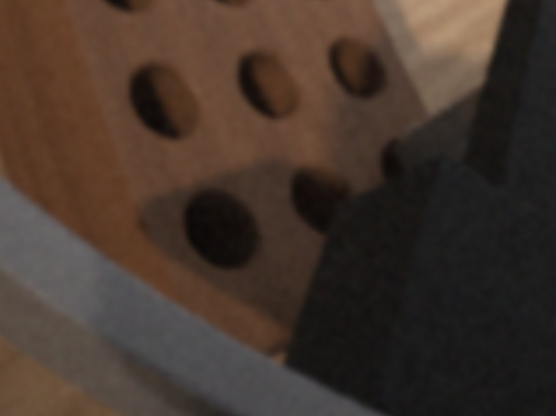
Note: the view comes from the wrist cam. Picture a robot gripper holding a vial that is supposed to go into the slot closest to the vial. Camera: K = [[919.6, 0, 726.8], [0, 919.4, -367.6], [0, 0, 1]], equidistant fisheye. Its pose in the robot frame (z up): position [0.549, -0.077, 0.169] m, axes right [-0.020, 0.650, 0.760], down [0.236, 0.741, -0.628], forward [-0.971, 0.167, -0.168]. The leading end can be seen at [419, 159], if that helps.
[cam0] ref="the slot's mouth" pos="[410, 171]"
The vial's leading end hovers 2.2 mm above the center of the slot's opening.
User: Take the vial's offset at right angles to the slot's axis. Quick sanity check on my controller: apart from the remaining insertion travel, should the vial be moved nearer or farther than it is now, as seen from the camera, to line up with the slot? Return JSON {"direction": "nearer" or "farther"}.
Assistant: {"direction": "nearer"}
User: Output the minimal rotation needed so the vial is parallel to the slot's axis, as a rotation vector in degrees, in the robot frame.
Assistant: [0, 4, 0]
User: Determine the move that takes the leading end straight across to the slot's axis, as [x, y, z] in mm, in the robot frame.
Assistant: [2.0, 0.3, 0.0]
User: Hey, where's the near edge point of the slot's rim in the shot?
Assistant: [389, 183]
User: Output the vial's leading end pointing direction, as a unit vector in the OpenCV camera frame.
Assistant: [-0.76, 0.65, 0.10]
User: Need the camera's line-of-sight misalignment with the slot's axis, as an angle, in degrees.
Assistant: 44
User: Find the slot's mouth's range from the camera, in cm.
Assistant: 17.2 cm
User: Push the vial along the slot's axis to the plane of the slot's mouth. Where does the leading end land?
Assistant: [412, 163]
